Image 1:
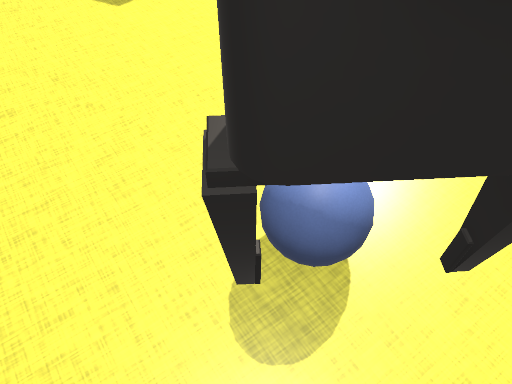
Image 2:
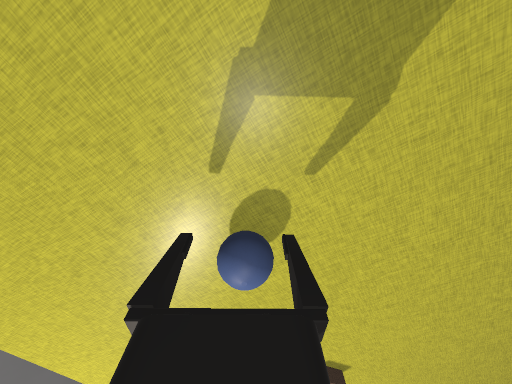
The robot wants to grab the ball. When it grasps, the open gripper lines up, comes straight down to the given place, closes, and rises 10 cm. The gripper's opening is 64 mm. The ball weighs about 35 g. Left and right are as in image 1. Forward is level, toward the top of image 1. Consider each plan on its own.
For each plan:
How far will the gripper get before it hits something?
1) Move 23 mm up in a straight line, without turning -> All the way
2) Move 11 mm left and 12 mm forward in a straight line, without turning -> All the way
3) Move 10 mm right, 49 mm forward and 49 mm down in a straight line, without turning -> About 31 mm
